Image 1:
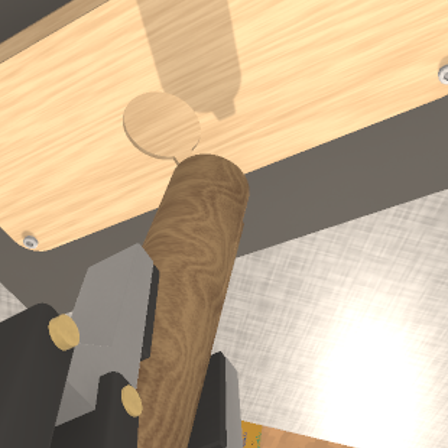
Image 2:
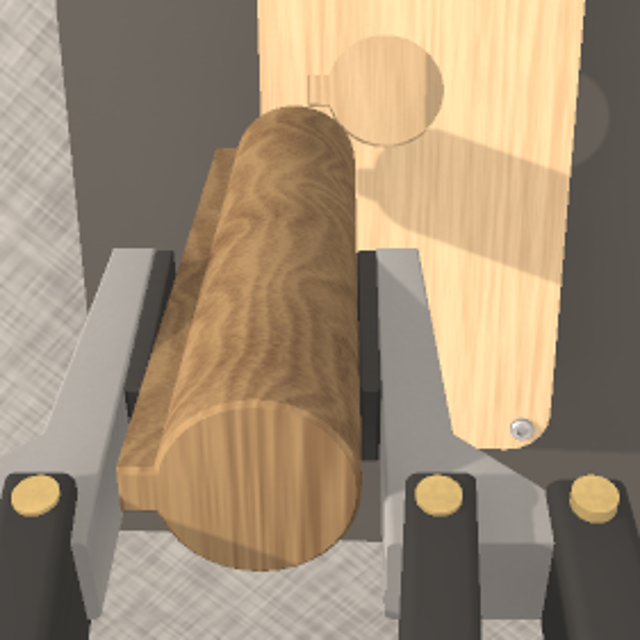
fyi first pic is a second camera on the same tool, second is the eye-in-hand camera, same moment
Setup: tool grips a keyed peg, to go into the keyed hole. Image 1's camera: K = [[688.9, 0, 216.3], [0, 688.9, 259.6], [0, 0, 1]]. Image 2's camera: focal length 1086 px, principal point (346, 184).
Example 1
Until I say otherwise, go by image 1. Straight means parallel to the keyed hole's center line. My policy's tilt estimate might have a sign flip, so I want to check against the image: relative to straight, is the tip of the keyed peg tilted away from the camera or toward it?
The tip is tilted away from the camera.
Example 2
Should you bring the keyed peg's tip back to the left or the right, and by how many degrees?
The left, 3°
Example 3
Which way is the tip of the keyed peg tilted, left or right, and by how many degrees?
Right, 3 degrees
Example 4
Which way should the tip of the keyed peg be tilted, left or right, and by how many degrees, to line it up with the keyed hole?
Left, 3 degrees
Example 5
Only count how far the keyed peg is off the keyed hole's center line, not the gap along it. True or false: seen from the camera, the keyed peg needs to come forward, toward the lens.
True
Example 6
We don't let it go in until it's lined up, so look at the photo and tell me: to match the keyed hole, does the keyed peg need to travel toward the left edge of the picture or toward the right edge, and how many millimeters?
Toward the left edge, 17 mm
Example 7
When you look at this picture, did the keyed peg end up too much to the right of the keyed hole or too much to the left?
right
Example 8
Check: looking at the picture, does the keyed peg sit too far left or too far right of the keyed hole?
Too far right
